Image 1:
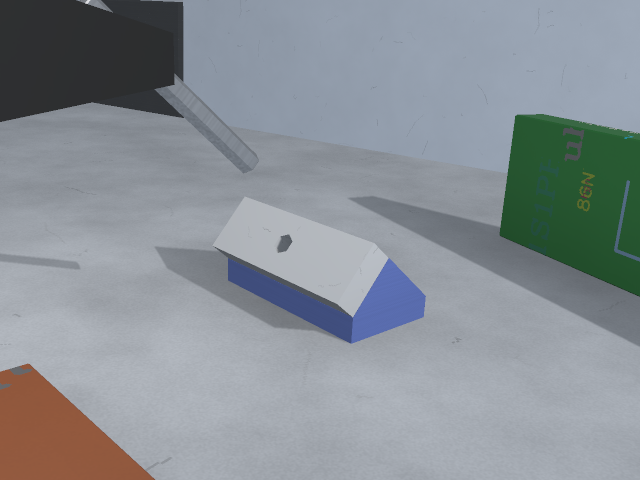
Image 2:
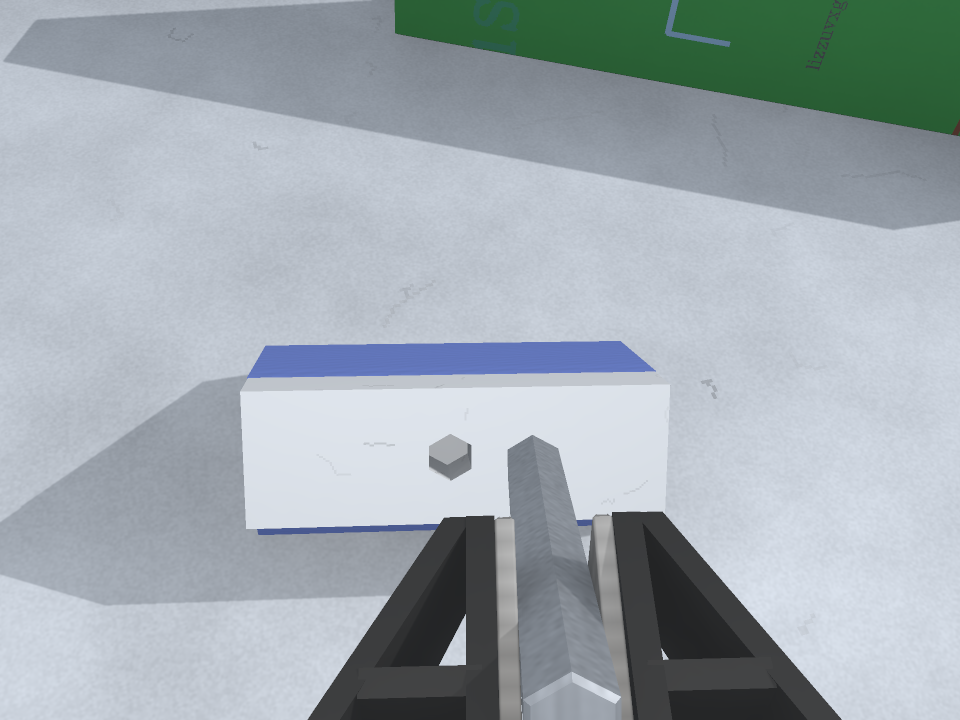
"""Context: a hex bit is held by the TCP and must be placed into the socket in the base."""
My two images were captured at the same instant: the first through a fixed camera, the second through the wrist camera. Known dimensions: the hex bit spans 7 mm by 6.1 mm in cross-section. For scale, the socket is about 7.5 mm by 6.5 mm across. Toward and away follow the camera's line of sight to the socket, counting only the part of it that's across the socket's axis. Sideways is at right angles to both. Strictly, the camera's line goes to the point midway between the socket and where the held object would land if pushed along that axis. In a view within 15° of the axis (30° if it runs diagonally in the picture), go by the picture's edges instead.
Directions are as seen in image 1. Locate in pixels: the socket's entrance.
(283, 243)

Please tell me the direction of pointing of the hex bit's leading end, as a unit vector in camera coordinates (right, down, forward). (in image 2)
[0.00, -0.17, 0.99]

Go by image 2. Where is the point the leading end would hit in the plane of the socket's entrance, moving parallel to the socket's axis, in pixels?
(501, 395)

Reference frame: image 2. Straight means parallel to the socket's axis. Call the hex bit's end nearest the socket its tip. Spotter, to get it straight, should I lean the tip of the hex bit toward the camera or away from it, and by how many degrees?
Toward the camera, 4°

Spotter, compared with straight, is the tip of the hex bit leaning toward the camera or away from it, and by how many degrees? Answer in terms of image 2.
Away from the camera, 4°

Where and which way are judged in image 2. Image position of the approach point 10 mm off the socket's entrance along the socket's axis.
(454, 477)

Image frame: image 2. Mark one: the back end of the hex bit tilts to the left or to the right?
left

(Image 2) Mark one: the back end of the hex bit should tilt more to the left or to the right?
right

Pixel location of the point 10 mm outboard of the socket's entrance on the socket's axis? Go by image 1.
(265, 228)

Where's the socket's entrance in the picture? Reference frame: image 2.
(450, 457)

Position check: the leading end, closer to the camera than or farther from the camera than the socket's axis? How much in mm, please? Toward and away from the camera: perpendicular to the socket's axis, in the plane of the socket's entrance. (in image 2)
7 mm closer

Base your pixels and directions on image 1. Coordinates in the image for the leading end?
(250, 164)

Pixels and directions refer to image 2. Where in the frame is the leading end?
(532, 462)

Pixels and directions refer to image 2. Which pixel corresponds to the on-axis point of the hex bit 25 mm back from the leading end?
(543, 529)

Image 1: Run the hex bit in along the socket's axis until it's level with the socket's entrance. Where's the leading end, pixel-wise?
(314, 225)

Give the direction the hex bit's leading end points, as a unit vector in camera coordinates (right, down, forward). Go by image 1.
[0.58, 0.55, 0.61]

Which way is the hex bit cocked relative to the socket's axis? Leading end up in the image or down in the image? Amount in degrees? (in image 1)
1° down

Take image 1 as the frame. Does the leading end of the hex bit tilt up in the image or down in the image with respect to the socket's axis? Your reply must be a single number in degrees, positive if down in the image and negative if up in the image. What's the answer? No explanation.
1
